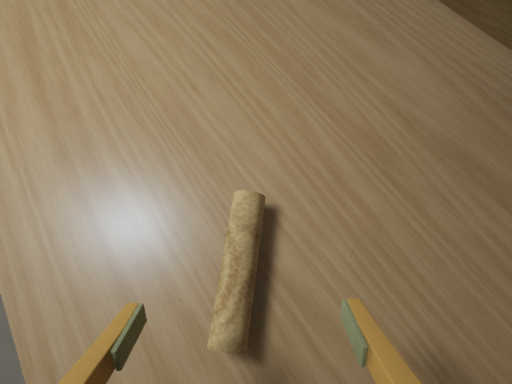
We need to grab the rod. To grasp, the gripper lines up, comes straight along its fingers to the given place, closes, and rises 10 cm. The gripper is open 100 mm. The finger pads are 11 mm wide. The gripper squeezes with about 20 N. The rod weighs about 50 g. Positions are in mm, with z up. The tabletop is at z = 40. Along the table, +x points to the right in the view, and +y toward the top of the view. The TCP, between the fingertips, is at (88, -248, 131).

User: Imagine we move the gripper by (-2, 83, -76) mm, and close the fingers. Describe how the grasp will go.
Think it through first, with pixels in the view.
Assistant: Open fingertips: (192, 205) and (303, 202)
Their height above the table: 14 mm
Way in: clear.
The fingers overlap it by 24 mm from their tips.
Width at the pads: 30 mm
Once gripped, the pads press on it about 10° from head-on.
Weight: about 50 g
Center of mass: (239, 264)
The pads can hold that.
Answer: It's held firmly, and lifts cleanly.

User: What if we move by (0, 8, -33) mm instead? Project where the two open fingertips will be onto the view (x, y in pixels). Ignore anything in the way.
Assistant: (168, 295) and (324, 292)

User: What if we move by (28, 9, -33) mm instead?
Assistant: (212, 293) and (369, 289)
